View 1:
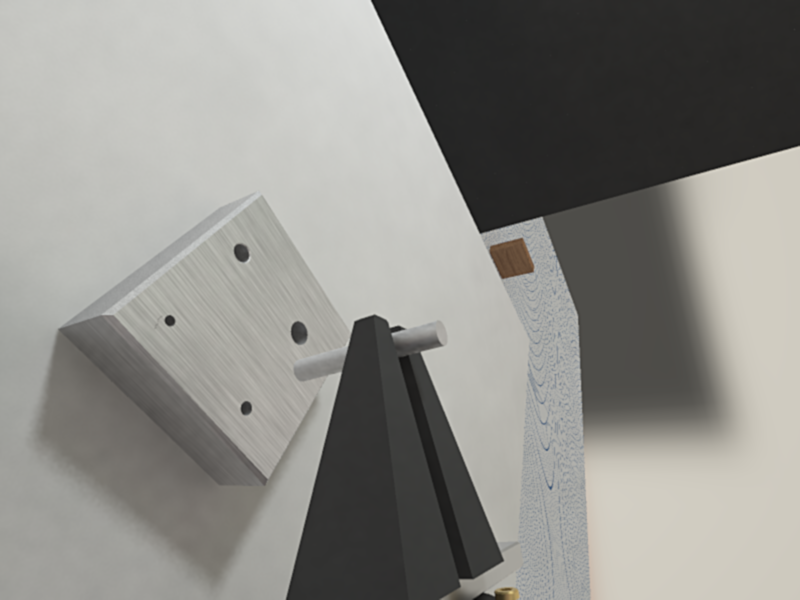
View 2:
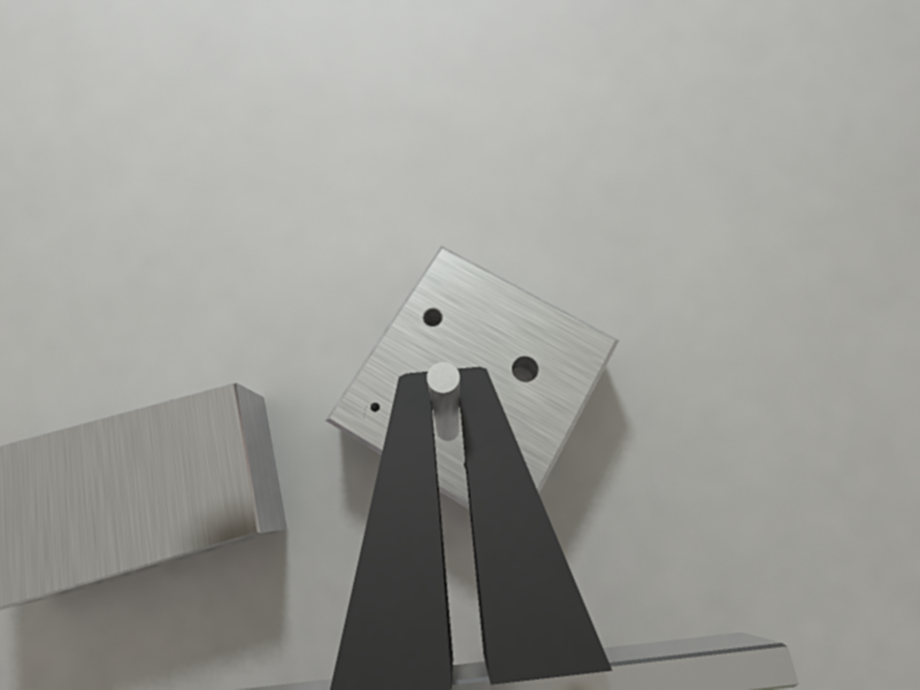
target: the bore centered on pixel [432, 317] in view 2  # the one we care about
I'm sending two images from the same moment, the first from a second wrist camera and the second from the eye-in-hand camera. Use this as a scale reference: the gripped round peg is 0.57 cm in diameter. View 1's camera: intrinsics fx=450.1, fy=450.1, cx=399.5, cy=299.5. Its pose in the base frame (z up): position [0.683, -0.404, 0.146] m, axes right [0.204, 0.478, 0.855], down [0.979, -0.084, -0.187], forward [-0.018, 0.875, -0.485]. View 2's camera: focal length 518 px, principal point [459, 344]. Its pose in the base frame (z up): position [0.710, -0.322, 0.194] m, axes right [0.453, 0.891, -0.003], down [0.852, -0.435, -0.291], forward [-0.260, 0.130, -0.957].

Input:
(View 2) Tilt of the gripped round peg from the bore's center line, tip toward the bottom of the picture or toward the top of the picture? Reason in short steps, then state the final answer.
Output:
Tip at [447, 429]
30 mm back along its center line: [444, 393]
If it were straight, that would be at [444, 408]
The difference has a component of 14.8 px toward the top of the picture
At about 5.17 px/mm, that's 14.8 / 5.17 = 2.9 mm
Its tail end leans asin(2.9 / 30) = 6° that way, so its tip points toward the bottom of the picture
So: down

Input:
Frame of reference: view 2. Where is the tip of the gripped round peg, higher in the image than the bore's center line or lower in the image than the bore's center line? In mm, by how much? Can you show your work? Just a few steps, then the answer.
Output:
Tip at [447, 429], bore at [432, 317]
Gap along the axis ≈ 25.4 mm
Pushed straight in, it lands at [450, 441]
Its miss has a component of 123.8 px toward the bottom of the picture
Scale that way ≈ 3.21 px/mm
Offset = 123.8 / 3.21 = 38.6 mm
So: lower, 38.6 mm
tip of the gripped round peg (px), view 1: [301, 370]
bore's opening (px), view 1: [242, 253]
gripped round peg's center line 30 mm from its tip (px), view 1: [402, 343]
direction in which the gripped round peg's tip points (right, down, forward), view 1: [-0.86, 0.27, 0.44]
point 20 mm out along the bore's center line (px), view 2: [428, 292]
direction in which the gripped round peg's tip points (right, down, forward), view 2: [0.00, 0.38, 0.92]
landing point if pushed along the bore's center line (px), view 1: [233, 380]

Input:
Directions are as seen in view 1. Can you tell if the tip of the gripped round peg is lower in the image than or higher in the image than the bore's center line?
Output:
lower

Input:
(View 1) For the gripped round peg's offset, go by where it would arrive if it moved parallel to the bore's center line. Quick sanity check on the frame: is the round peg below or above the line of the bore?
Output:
Below
